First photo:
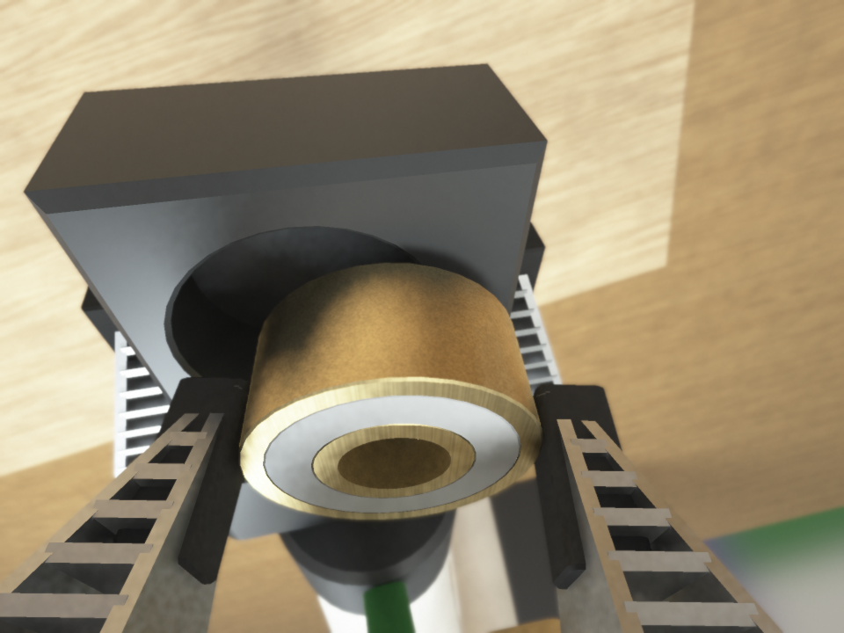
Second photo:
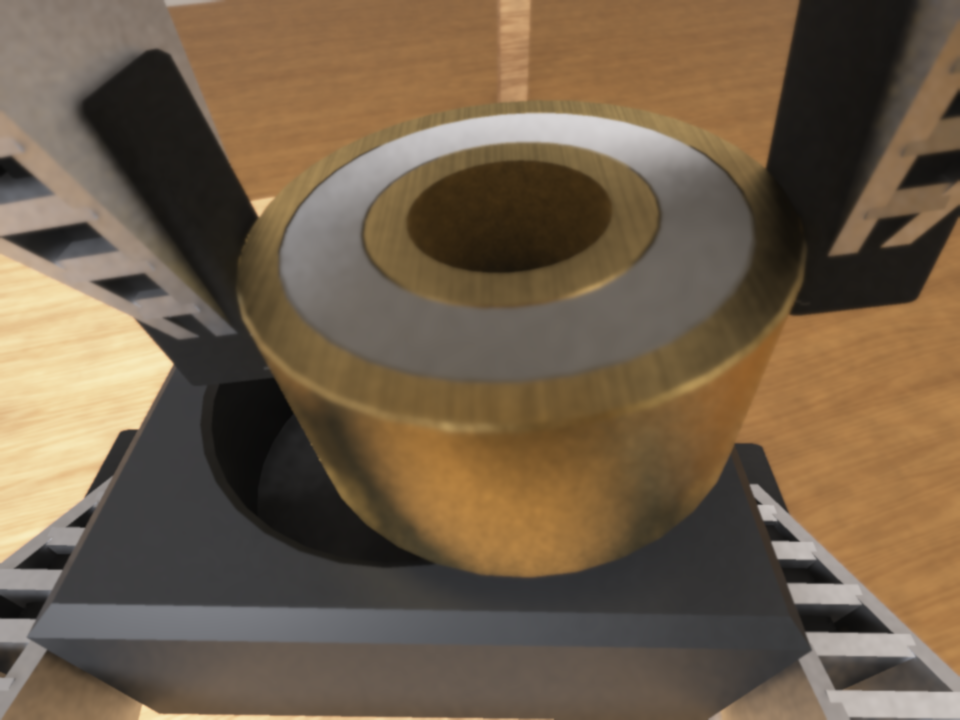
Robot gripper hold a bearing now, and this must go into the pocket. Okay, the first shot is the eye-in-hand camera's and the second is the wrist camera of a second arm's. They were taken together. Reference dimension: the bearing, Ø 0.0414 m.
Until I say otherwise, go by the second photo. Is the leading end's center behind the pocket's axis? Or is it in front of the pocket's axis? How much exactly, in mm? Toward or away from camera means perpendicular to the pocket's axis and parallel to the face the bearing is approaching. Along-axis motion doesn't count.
In front, 3.5 mm
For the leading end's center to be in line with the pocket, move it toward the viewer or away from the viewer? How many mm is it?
Away, 3.5 mm
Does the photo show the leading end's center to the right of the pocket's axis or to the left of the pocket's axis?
Right
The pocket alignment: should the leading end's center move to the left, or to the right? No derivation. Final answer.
Left
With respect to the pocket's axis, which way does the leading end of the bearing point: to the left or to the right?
Right
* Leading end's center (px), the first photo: (389, 357)
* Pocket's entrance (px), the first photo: (314, 335)
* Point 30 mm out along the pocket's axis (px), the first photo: (328, 521)
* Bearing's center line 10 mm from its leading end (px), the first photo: (392, 410)
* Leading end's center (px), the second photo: (518, 373)
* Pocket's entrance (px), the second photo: (409, 375)
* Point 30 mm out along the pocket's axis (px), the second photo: (383, 93)
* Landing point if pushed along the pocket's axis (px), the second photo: (514, 400)
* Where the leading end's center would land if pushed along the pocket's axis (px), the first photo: (385, 337)
